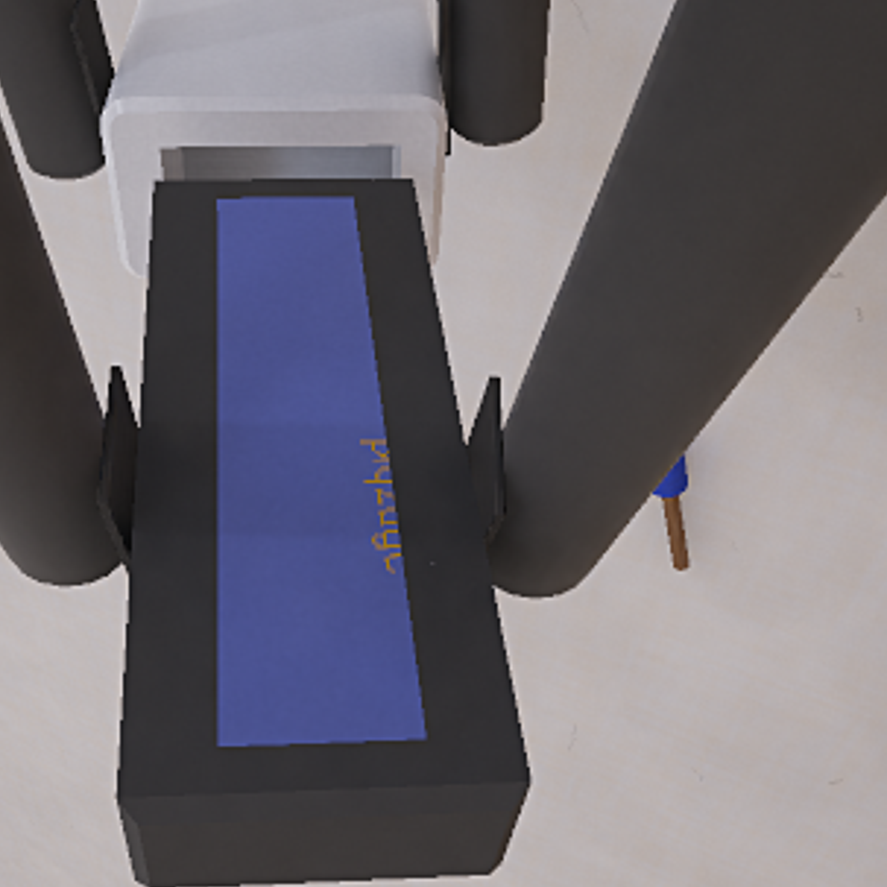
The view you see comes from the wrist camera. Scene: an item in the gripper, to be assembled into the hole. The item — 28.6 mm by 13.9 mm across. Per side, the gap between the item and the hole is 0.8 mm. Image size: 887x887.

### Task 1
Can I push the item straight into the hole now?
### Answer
Not yet. Tilt the item's rear end 4 deg to the left and 5 deg toward the viewer, pivoting on its leading end. Twist it 2 deg anticlockwise, as seen from its rear end. Move the item 5.9 mm away from the viewer. Then guide it straight in.
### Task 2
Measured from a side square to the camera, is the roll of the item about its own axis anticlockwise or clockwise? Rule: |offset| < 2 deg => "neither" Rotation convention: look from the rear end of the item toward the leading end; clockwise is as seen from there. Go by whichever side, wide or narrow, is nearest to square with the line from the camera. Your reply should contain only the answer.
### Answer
Clockwise
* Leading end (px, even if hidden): (283, 224)
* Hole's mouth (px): (282, 202)
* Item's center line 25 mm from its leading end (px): (292, 371)
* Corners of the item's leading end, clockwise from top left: (167, 183), (398, 181), (390, 261), (174, 264)
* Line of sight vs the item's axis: 36 deg
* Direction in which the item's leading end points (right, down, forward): [-0.06, -0.76, 0.65]
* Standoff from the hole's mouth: 15.5 mm
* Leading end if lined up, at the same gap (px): (278, 267)
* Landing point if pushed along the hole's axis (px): (287, 160)
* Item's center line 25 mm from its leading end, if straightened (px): (275, 353)
